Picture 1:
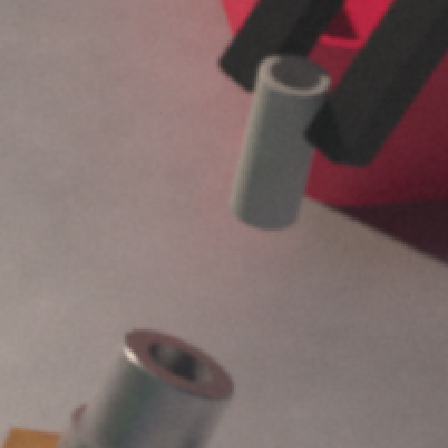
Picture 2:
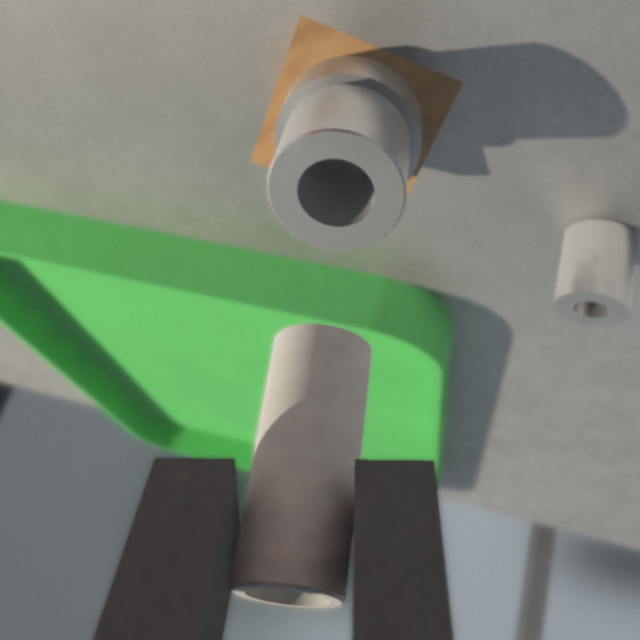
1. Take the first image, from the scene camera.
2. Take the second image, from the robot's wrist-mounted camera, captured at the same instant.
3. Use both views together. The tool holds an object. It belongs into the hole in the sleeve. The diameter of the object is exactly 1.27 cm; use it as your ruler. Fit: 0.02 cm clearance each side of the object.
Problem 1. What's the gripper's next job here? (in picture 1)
Swing the object's rear end 11° right and 20° away from the camera, pivoting on its tip. Shift the object 1.1 mm left and 3.3 mm away from the camera. Then guide it straight in.
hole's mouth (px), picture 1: (179, 362)
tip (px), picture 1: (263, 208)
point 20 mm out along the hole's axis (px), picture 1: (225, 272)
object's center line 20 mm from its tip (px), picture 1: (284, 120)
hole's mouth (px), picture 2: (335, 193)
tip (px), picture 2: (323, 347)
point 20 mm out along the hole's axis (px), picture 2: (320, 262)
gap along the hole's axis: 35.4 mm
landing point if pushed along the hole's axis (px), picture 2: (350, 207)
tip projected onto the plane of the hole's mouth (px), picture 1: (181, 371)
